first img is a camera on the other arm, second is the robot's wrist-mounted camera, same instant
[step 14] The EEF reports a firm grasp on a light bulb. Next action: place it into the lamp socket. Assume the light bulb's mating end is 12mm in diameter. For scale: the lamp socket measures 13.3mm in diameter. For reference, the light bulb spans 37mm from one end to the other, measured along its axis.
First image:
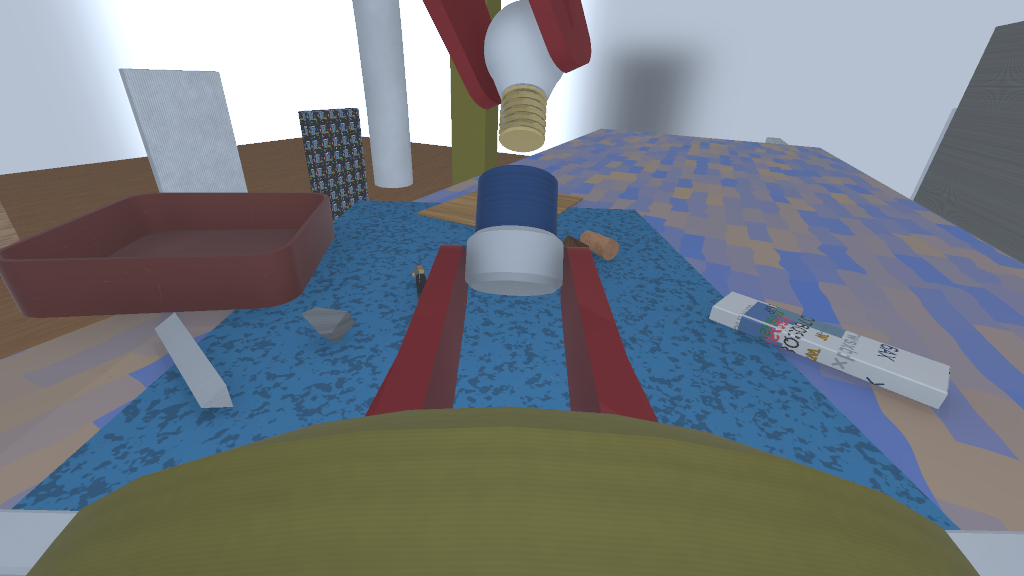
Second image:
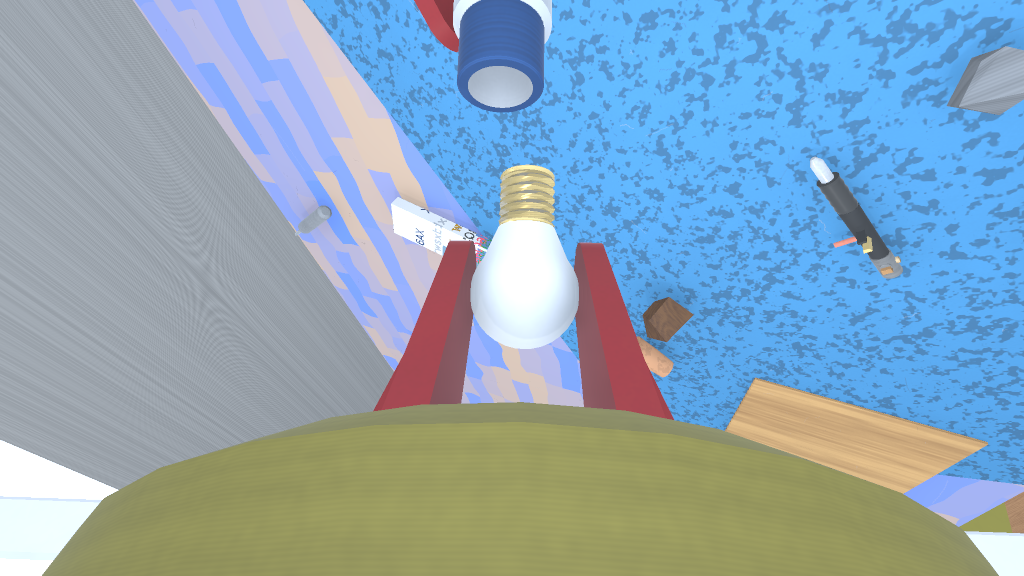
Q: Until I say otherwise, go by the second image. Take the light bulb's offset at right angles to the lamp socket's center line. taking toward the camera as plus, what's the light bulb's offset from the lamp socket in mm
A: -7.7 mm
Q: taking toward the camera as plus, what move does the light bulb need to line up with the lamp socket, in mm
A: +7.7 mm
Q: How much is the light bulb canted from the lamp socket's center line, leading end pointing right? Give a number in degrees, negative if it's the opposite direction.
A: 0
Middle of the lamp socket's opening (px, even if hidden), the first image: [518, 182]
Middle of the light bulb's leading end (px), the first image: [521, 141]
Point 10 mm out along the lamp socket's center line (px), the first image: [520, 140]
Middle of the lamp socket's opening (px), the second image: [500, 88]
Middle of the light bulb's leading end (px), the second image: [527, 176]
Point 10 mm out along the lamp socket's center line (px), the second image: [498, 133]
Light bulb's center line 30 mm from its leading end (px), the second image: [523, 314]
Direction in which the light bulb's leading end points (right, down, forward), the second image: [0.03, -0.99, 0.17]
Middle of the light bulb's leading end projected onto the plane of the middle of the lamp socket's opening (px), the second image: [529, 111]
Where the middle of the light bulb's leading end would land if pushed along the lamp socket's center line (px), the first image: [519, 199]
